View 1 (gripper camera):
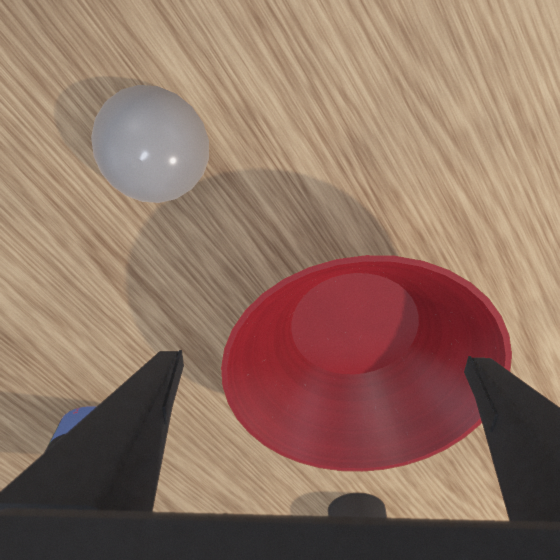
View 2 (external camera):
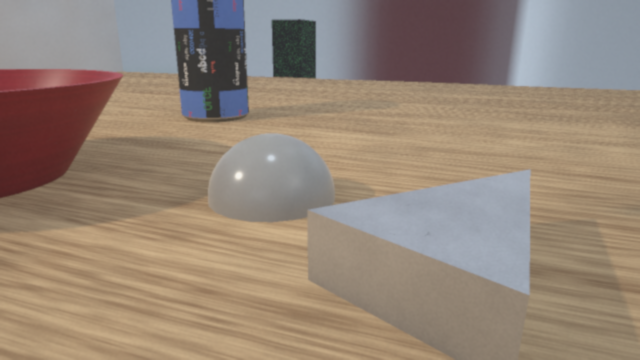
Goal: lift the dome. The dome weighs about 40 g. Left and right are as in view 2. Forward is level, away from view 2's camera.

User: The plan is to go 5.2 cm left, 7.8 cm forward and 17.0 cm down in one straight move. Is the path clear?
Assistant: No
